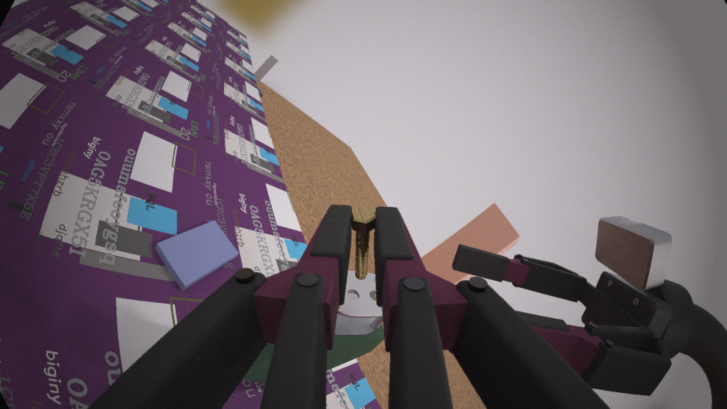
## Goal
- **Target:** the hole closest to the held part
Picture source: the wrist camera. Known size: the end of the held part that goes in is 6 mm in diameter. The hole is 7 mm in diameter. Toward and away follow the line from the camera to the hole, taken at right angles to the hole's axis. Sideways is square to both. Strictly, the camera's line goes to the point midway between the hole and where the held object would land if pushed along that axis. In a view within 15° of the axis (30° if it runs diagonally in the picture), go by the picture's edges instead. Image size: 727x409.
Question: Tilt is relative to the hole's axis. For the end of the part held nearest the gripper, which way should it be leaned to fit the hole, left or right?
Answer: right

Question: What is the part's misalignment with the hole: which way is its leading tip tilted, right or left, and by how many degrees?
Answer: Right, 18 degrees

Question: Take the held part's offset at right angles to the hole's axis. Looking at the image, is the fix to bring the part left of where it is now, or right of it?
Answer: The fix is to bring it right.

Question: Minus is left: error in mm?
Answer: -2 mm

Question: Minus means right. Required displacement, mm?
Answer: -2 mm

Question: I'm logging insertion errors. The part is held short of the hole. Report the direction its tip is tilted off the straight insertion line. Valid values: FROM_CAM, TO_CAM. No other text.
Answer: FROM_CAM

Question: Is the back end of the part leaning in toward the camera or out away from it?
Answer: toward

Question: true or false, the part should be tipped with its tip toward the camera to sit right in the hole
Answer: true
